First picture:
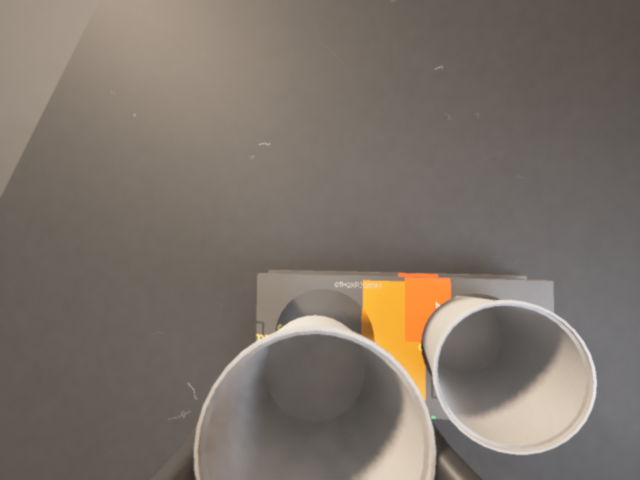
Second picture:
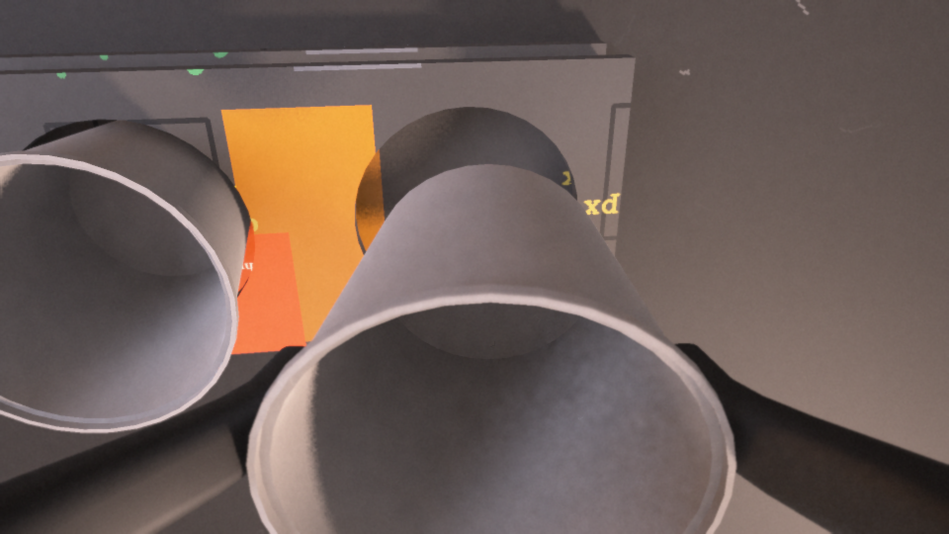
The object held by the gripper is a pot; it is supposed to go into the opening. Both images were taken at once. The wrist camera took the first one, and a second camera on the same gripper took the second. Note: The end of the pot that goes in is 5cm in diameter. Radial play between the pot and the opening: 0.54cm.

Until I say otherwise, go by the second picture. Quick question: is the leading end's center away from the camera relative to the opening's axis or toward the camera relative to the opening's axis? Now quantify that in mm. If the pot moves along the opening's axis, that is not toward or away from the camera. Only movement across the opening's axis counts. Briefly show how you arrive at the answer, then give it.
The second picture: leading end at [488, 270], opening at [468, 218]
The first picture: leading end at [314, 368], opening at [323, 339]
Let g be the gap along the axis, d the offset away from the second picture's camera, and s the offset to the right in the second picture
s ≈ 1.3 mm
In the second picture it looks 12.2 mm out along the axis: 0.41 g + 0.91 d - 0.01 s = 12.2
In the first picture it looks 13.9 mm out along the axis: 0.32 g - 0.82 d + 0.48 s = 13.9
Solving: g = 35.2 mm, d = -2.4 mm
Answer: 2.4 mm toward
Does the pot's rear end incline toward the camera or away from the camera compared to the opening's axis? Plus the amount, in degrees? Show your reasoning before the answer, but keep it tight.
If it were straight, the pot would be seen about 29° from end-on
It's seen about 31° from end-on
Its rear end leans 31 - 29 = 2° away from the camera, so its leading end points toward the camera
Answer: 2 degrees away
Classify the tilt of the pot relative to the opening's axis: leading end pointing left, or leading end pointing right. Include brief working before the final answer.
Leading end at [488, 270]
50 mm back along its center line: [489, 442]
If it were straight, that would be at [533, 427]
The difference has a component of 46.4 px left
At about 6.64 px/mm, that's 46.4 / 6.64 = 7.0 mm
Its rear end leans asin(7.0 / 50) = 8° that way, so its leading end points right
Answer: right
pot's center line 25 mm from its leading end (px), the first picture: [314, 392]
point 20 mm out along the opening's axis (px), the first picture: [319, 351]
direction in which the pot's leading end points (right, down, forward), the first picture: [0.00, 0.09, 1.00]
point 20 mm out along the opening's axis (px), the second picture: [477, 251]
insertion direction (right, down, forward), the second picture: [-0.12, -0.45, 0.89]
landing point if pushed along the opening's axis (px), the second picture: [470, 209]
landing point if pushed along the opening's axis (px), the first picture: [322, 343]
